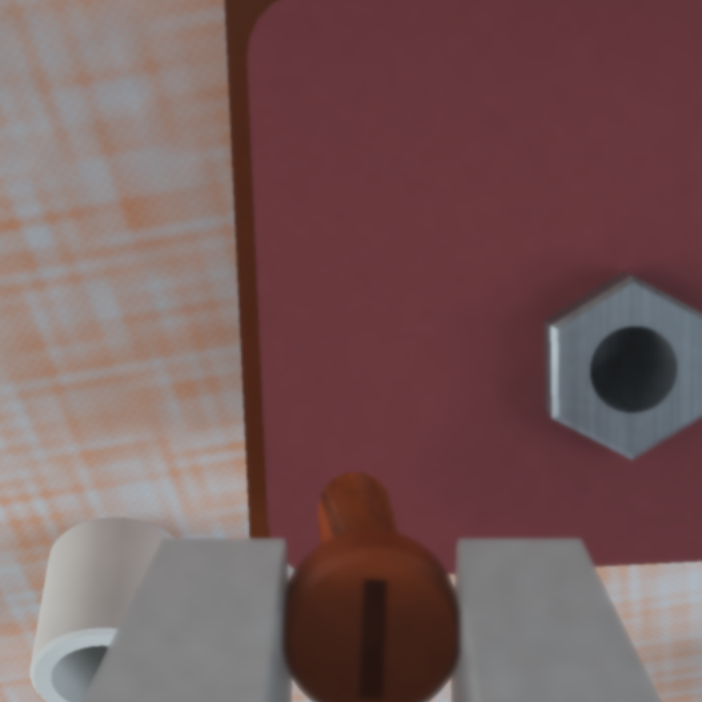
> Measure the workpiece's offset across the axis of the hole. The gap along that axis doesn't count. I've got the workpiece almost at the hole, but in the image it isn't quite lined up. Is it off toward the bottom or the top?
bottom
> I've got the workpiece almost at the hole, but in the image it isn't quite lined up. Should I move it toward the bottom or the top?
top
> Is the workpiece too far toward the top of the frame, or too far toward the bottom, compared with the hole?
Too far toward the bottom
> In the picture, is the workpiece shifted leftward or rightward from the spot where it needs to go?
It's shifted leftward.
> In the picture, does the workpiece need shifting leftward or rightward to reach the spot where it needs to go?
It needs shifting rightward.
